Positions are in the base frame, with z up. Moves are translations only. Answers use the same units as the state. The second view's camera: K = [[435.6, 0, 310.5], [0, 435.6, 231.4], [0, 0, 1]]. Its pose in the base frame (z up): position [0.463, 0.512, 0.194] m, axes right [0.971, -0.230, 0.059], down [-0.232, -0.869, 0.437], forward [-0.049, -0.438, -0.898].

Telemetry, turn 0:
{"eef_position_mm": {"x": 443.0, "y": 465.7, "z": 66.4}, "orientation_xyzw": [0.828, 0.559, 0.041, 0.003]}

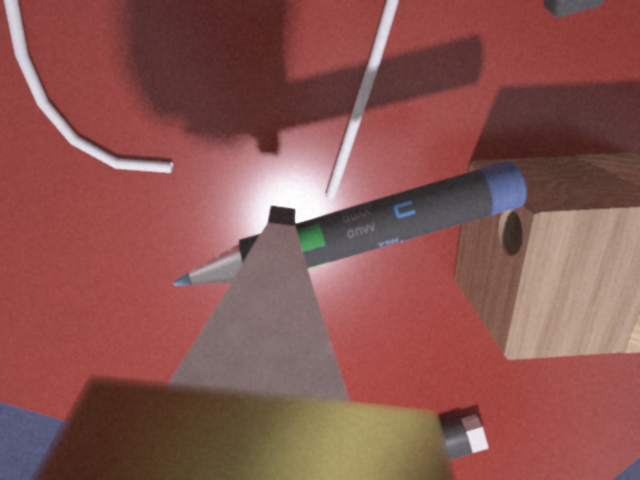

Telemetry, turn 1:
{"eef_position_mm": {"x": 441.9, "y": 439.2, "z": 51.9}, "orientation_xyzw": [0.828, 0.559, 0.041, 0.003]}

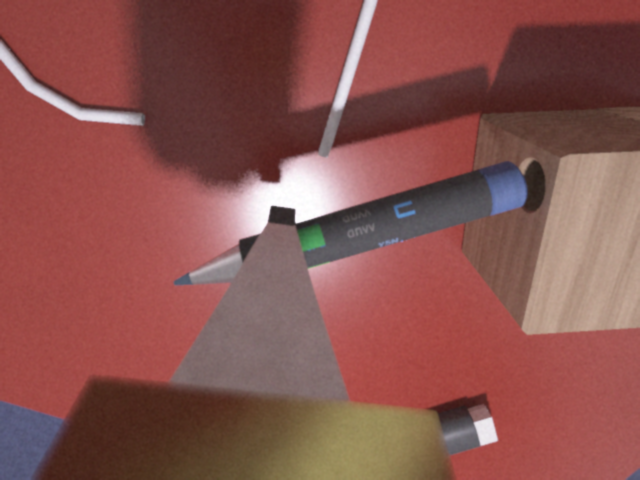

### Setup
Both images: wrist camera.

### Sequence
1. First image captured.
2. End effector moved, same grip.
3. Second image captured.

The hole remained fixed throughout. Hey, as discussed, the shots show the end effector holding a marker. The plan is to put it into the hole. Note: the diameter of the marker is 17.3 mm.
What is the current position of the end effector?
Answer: {"x": 441.9, "y": 439.2, "z": 51.9}
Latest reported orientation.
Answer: [0.828, 0.559, 0.041, 0.003]
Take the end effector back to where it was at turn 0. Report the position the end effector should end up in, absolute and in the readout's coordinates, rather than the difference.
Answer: {"x": 443.0, "y": 465.7, "z": 66.4}
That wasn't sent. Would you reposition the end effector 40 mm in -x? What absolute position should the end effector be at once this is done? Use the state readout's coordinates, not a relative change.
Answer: {"x": 401.9, "y": 439.2, "z": 51.9}
